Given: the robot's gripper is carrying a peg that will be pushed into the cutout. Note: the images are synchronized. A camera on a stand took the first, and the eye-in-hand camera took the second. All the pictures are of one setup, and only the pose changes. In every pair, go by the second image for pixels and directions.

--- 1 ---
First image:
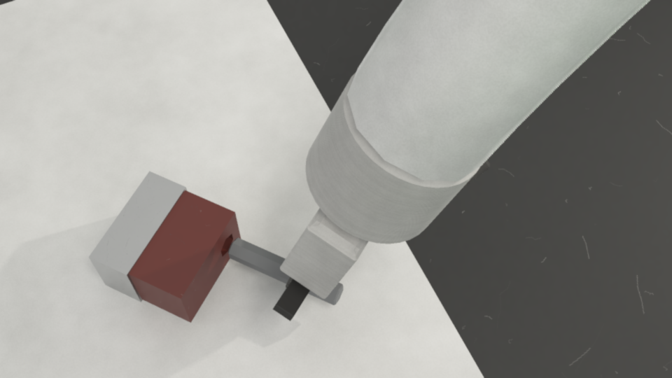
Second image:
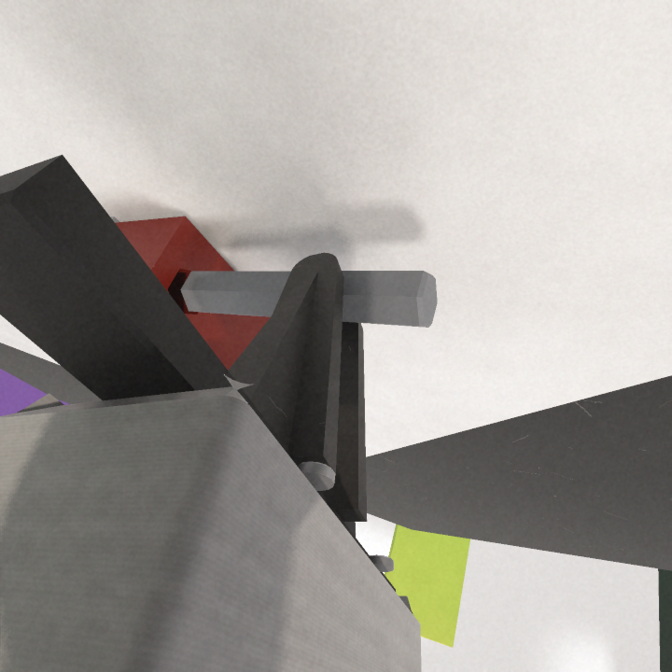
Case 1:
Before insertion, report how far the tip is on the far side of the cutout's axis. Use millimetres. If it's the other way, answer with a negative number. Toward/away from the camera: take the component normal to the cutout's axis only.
0

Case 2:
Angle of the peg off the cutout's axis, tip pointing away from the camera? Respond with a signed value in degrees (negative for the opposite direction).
0.0

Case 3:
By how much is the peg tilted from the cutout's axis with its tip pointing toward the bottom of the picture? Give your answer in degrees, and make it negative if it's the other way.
0.1

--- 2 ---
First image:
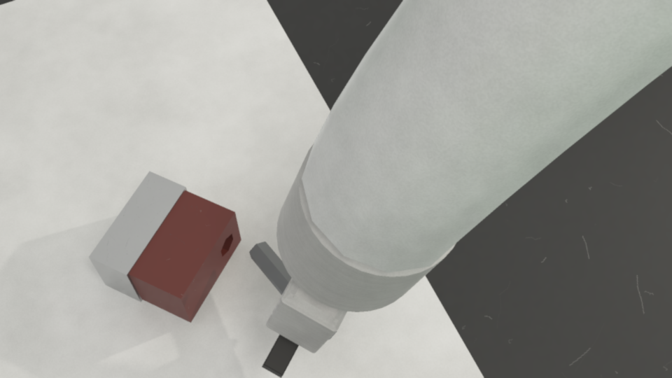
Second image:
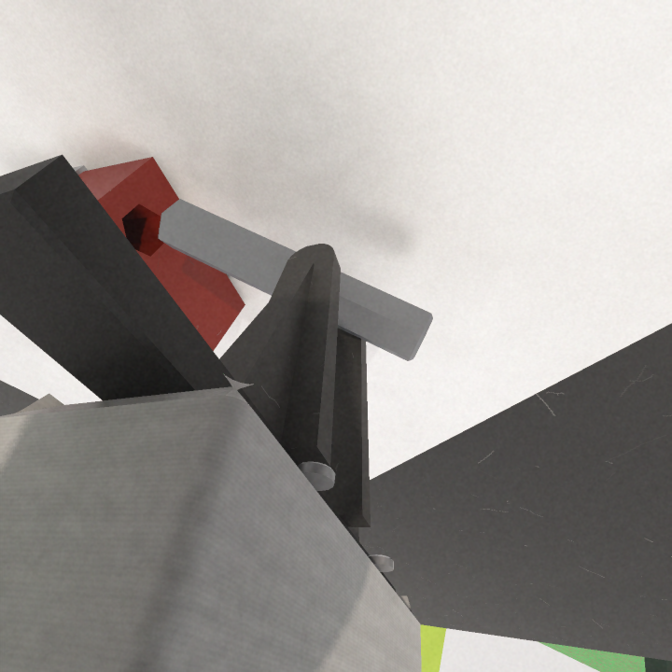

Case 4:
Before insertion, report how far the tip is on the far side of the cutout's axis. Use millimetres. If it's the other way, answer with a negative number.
-6

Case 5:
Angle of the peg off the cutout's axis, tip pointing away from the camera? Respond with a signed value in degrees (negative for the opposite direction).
-8.6

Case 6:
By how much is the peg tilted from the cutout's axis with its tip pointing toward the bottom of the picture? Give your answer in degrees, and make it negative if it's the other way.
-26.1

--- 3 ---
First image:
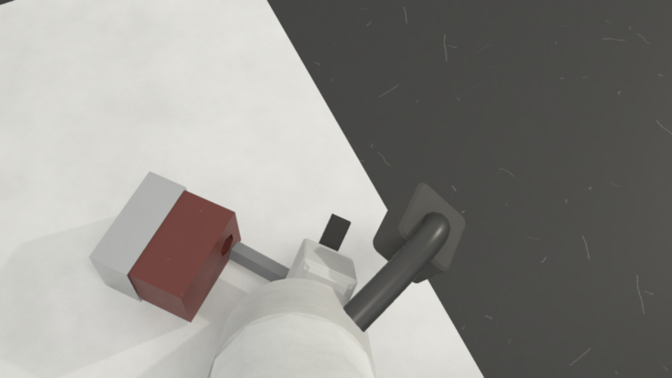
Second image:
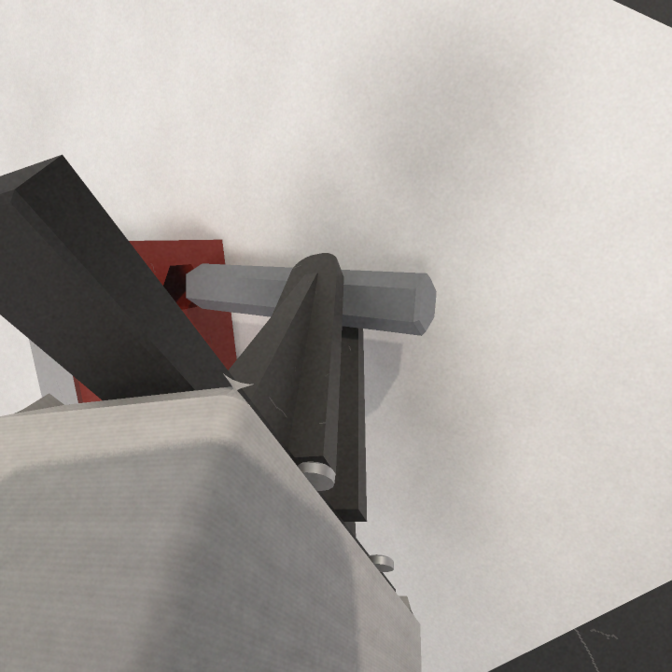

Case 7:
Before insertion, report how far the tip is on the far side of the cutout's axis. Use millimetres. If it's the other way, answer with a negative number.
3

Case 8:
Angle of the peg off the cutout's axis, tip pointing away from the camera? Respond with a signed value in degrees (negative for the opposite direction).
-0.6

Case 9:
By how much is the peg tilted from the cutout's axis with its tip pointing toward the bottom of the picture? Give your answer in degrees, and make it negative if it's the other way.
-4.2
